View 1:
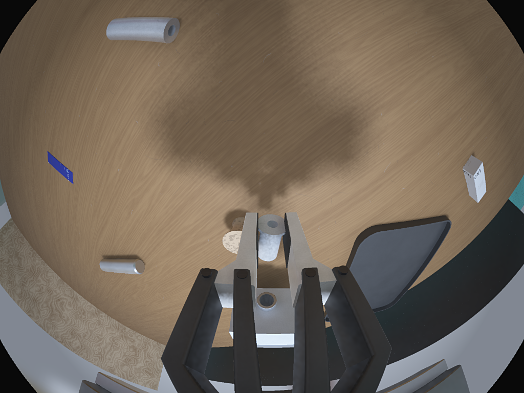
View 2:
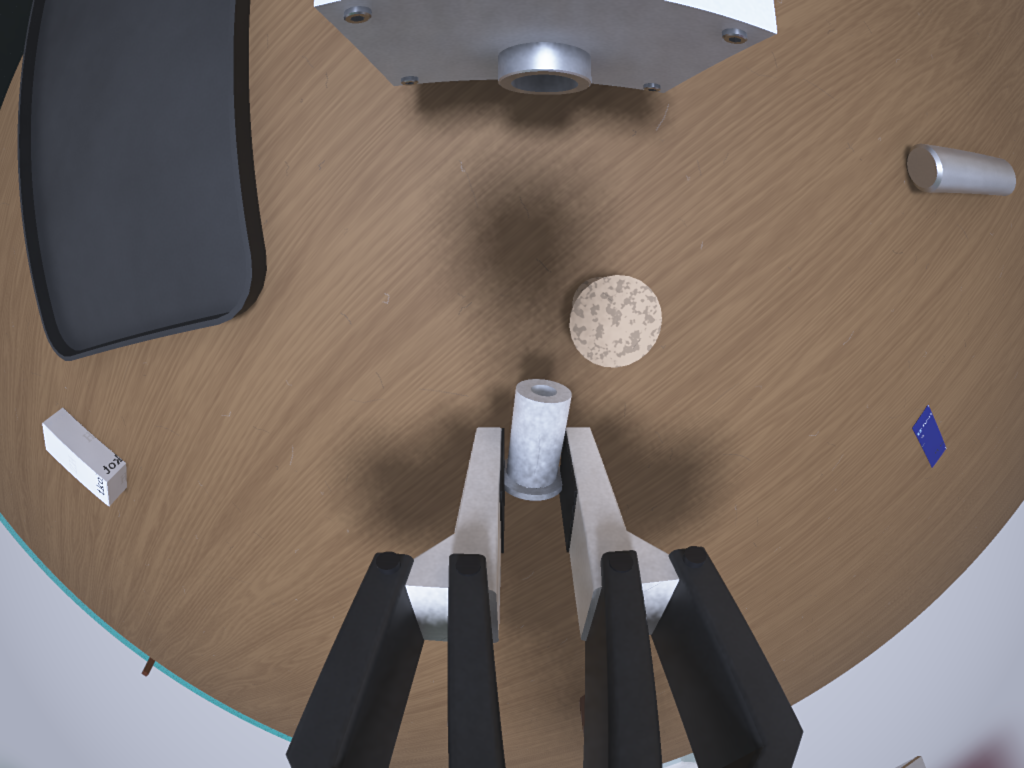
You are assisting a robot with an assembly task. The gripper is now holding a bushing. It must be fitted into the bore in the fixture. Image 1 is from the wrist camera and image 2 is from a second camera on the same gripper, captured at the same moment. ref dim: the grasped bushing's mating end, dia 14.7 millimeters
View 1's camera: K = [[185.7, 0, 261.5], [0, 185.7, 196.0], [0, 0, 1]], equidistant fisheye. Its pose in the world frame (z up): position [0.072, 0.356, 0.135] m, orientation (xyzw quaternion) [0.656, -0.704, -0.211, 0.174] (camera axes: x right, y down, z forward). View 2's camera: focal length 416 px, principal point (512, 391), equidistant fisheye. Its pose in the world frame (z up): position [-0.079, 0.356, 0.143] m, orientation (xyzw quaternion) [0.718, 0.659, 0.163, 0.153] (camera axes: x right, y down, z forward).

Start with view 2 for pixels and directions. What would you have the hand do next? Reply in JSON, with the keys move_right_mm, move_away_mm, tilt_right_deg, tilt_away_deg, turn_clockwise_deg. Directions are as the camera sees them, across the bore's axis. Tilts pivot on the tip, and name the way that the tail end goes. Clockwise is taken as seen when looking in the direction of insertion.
{"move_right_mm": -0.9, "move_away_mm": -0.9, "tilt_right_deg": 6, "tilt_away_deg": 1, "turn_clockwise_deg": 0}
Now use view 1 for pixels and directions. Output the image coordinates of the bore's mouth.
(266, 300)
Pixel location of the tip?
(267, 253)
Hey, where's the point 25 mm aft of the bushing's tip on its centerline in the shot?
(271, 228)
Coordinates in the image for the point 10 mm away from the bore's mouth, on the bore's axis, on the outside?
(266, 295)
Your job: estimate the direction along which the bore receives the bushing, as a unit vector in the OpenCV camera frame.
[0.00, 0.85, 0.53]
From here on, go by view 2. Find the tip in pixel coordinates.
(543, 390)
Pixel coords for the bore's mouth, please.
(544, 84)
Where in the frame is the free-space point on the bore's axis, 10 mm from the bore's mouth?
(544, 124)
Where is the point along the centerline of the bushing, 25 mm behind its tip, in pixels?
(532, 468)
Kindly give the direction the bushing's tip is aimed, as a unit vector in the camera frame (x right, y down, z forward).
[0.10, -0.90, -0.42]
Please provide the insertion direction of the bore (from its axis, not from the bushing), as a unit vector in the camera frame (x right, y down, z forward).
[0.00, -0.90, -0.43]
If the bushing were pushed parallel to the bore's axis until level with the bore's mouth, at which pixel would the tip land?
(548, 85)
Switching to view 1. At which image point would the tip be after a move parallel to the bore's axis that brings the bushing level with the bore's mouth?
(265, 299)
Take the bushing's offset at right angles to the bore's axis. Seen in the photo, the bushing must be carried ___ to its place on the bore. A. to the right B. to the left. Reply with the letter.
A
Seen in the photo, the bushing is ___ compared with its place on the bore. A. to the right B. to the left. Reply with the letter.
B
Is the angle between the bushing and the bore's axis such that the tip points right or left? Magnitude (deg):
Left, 5.9 degrees
